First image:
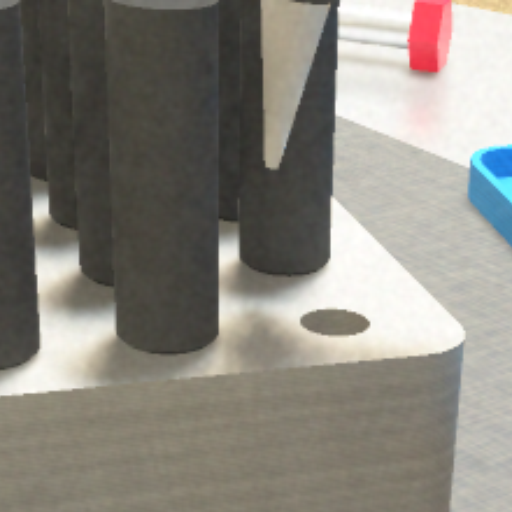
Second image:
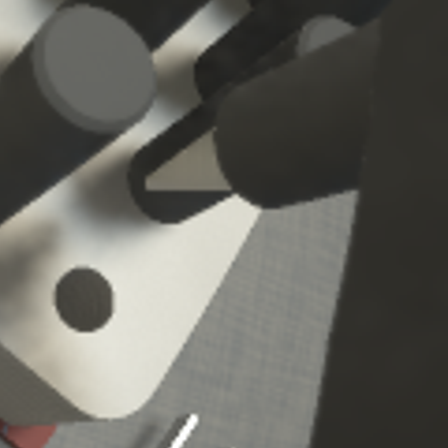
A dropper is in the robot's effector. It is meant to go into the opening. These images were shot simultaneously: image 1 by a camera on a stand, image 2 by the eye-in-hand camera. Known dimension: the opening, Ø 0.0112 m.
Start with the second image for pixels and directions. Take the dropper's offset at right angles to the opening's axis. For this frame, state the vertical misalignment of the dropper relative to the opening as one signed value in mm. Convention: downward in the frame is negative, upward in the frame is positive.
+12 mm
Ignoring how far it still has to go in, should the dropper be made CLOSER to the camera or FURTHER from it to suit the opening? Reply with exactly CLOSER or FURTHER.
CLOSER
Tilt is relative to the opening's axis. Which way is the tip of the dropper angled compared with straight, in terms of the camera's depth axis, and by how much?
Away from the camera, 3.7°
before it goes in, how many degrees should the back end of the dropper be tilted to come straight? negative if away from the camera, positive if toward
-3.7°
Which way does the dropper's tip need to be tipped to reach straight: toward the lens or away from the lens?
Toward the lens, by 3.7°.
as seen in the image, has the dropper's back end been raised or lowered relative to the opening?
it's been lowered.
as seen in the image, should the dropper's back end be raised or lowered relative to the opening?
it should be raised.
